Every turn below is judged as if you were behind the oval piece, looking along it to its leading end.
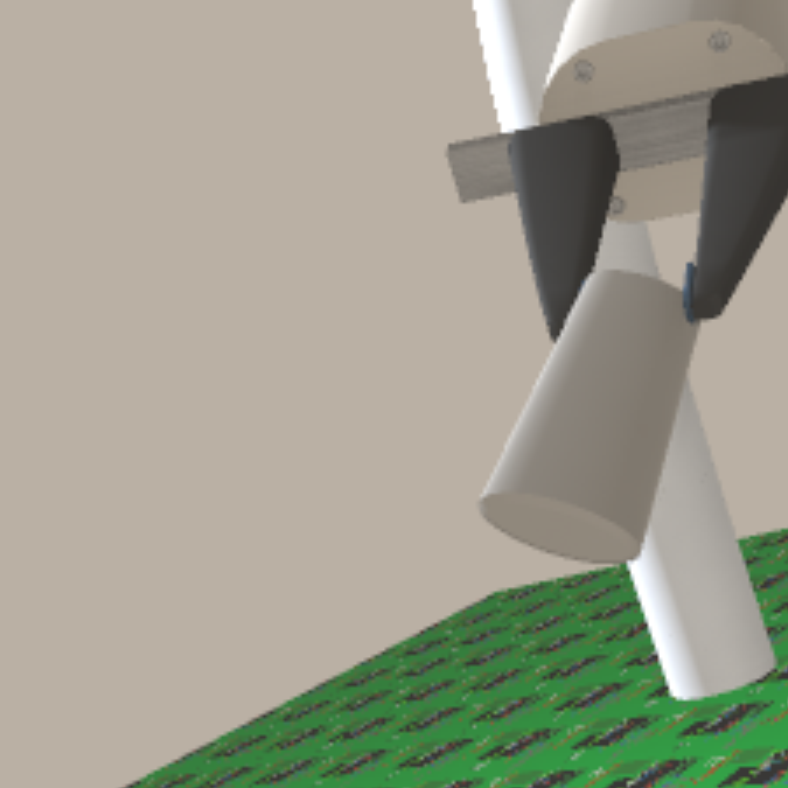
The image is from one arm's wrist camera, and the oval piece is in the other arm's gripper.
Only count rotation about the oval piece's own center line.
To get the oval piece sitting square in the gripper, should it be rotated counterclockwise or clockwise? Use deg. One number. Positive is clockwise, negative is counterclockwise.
28
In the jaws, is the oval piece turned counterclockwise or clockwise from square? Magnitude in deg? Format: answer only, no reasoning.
28 degrees counterclockwise
